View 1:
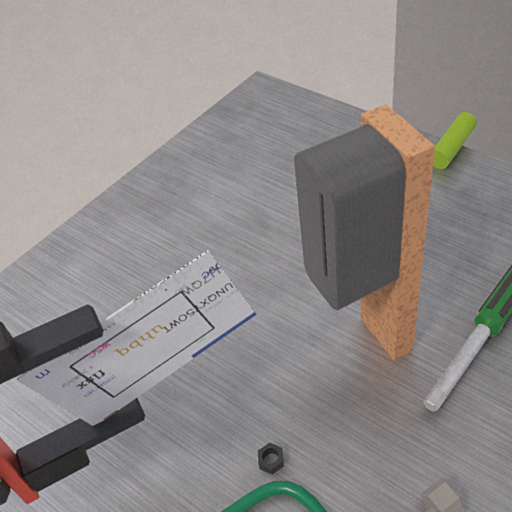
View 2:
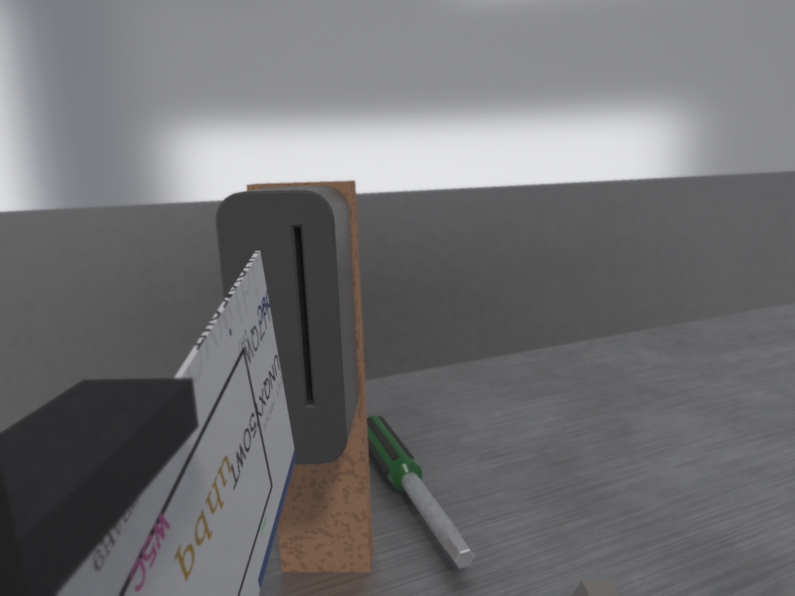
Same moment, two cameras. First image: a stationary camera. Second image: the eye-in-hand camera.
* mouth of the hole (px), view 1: (323, 238)
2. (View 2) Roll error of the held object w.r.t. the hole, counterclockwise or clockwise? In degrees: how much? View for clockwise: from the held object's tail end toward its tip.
0.0°
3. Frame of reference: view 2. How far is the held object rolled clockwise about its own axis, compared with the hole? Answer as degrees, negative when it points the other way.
0.0
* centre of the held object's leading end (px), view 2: (278, 364)
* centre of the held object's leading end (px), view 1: (234, 284)
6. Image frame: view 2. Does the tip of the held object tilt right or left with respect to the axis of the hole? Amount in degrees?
0.0°
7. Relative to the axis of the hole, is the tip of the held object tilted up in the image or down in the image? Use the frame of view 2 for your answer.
up
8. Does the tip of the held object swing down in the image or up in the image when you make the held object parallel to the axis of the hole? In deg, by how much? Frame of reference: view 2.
down, 15.2°
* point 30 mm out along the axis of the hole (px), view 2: (278, 352)
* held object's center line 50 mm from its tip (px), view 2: (197, 573)
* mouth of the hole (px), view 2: (303, 319)
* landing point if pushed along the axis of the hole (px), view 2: (316, 310)
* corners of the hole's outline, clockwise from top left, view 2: (293, 228), (300, 228), (312, 404), (306, 404)
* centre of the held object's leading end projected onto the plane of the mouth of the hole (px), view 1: (328, 240)
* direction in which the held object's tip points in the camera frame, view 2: [0.03, -0.48, 0.88]
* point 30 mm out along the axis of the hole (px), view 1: (265, 266)
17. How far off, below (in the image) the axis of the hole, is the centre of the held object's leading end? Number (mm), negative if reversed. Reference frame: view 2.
-3.0
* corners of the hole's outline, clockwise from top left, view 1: (319, 193), (322, 196), (326, 278), (324, 275)
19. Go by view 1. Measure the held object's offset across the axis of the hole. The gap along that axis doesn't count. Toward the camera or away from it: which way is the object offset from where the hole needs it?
Toward
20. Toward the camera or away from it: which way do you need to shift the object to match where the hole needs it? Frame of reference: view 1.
Away
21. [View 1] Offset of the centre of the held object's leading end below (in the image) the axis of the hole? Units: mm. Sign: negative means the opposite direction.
1.4
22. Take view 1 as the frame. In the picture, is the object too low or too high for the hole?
It's too low in the picture.
